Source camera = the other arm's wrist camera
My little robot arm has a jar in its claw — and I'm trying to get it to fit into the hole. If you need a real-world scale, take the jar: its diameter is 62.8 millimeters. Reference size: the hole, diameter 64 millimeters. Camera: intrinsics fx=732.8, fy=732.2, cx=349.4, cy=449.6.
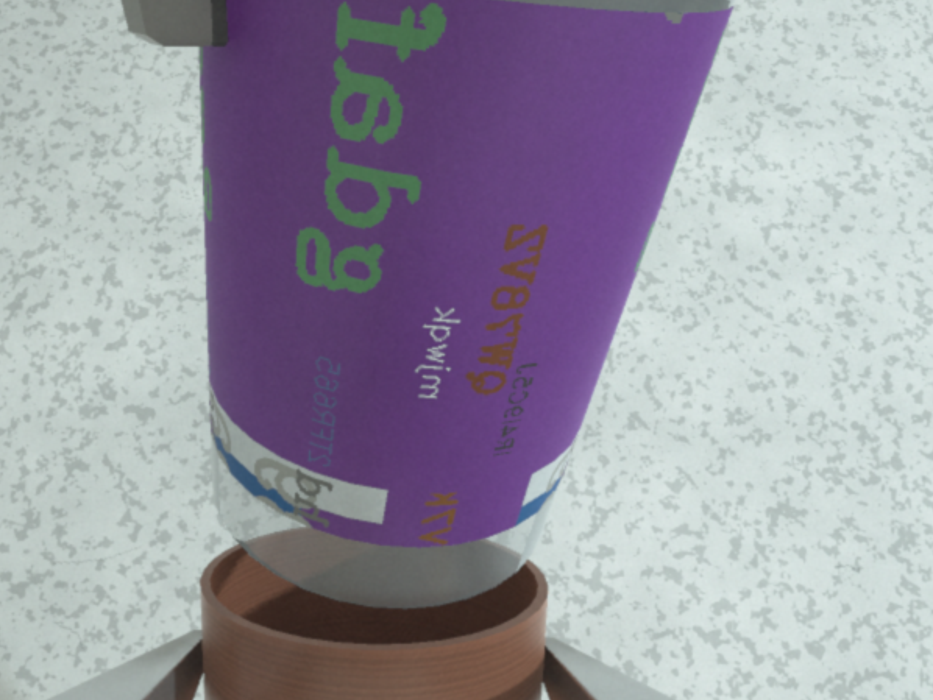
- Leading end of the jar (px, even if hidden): [378, 485]
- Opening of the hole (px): [372, 571]
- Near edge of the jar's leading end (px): [367, 604]
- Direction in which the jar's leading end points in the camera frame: [-0.09, 0.78, 0.62]
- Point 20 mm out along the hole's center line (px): [374, 474]
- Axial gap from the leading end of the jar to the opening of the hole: 18.3 mm
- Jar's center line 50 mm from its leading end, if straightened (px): [382, 213]
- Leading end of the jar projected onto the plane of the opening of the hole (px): [377, 575]
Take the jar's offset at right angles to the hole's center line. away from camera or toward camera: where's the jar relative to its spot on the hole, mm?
toward camera, 2.3 mm
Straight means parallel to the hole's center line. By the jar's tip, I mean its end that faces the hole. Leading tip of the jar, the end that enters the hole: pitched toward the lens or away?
Away
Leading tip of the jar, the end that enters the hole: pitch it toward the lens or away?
Toward the lens
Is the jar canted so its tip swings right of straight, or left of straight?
Left
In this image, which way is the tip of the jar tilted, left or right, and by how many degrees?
Left, 6 degrees
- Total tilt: 28 degrees
